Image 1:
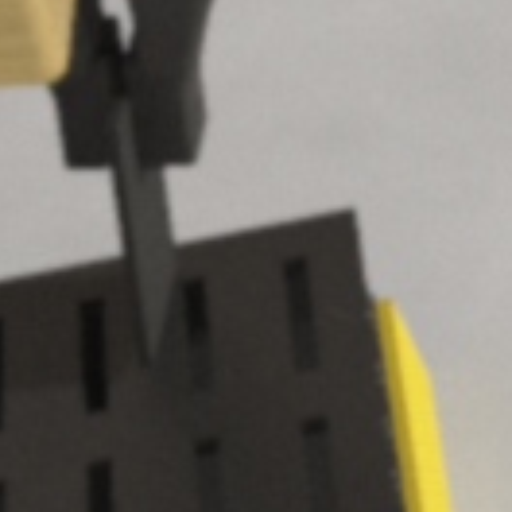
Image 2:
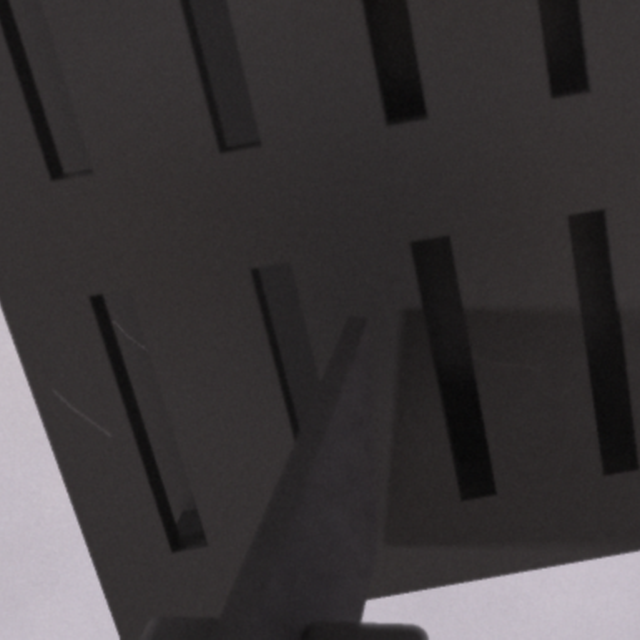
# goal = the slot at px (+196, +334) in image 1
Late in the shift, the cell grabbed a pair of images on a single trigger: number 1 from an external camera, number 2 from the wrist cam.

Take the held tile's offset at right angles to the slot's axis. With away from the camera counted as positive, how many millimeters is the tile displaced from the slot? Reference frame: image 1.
6 mm
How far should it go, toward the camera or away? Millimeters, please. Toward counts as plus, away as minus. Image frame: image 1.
+6 mm
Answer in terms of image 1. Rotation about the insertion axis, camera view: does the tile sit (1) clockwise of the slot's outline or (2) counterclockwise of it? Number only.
1
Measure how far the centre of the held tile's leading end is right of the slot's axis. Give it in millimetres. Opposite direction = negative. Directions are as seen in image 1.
-5
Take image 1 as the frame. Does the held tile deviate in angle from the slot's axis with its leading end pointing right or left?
Left
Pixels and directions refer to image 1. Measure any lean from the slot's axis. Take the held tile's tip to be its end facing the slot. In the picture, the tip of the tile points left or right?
left
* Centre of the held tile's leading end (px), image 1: [158, 315]
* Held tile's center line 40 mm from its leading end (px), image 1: [128, 101]
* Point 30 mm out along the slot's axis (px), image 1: [157, 179]
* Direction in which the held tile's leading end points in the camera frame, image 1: [0.12, 0.77, 0.63]
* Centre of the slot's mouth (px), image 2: [304, 401]
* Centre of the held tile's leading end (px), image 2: [363, 440]
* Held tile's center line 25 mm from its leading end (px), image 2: [311, 615]
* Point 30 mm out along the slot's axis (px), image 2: [246, 599]
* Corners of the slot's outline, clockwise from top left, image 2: [249, 268], [290, 261], [353, 520], [317, 527]
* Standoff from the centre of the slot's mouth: 2 mm
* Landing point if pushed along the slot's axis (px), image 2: [364, 433]
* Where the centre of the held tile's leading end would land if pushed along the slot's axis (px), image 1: [160, 323]
